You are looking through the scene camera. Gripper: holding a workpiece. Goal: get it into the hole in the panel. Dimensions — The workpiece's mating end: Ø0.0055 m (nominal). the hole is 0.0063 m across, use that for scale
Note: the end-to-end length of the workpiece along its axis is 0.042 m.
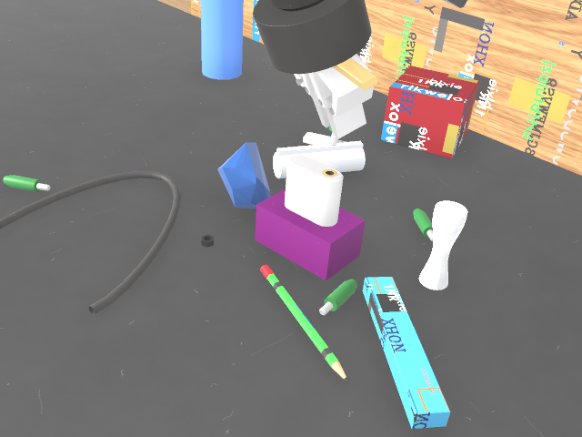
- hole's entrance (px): (329, 173)
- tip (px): (332, 144)
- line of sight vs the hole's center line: 61°
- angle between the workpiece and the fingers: 33°
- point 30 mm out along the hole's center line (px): (334, 136)
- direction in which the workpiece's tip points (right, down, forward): [-0.23, 0.85, 0.48]
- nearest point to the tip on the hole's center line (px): (333, 145)
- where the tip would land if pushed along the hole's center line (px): (329, 171)
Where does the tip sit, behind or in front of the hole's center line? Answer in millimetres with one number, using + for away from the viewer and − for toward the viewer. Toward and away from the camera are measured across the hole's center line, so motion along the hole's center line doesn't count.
+2
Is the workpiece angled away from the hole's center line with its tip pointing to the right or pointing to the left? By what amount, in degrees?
Unclear from this view: somewhere between 28° left and 4° right. I'd look again from closer, or from another side.
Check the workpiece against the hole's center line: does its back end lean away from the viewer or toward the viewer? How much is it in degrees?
Can't tell exactly from this view: somewhere between 11° toward and 25° away. A closer look or another angle would help.
